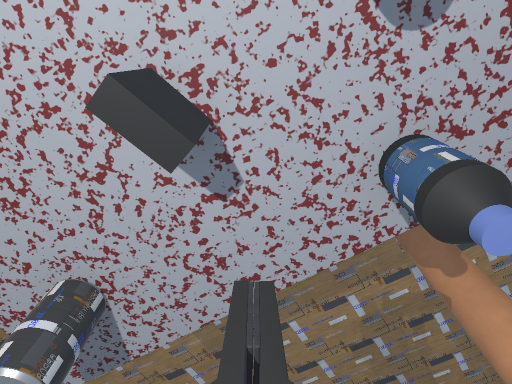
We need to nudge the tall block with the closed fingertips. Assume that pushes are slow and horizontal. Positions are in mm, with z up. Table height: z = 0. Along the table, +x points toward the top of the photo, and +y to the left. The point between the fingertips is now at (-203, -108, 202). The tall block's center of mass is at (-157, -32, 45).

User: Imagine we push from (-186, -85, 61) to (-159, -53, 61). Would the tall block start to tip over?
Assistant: No
